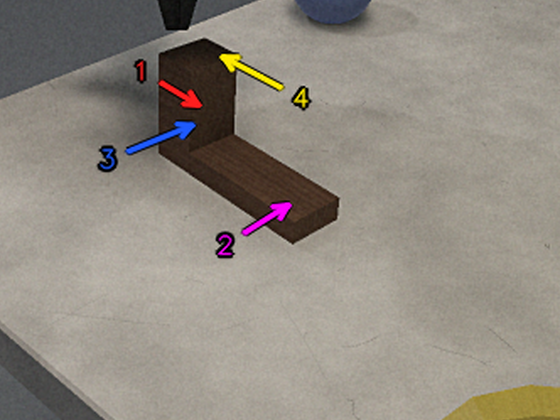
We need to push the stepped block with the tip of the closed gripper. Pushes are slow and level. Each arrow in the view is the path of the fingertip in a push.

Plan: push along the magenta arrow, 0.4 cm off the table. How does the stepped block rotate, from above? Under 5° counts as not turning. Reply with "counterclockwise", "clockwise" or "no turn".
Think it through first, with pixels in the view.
The push goes from (245, 232) to (288, 205).
In the view, it goes mostly right.
The center of mass is at (221, 135). Projected to the push's height, it's at (220, 163).
The push's line passes below the center of mass.
Pushing right, below the center of mass, turns it counterclockwise.
Answer: counterclockwise
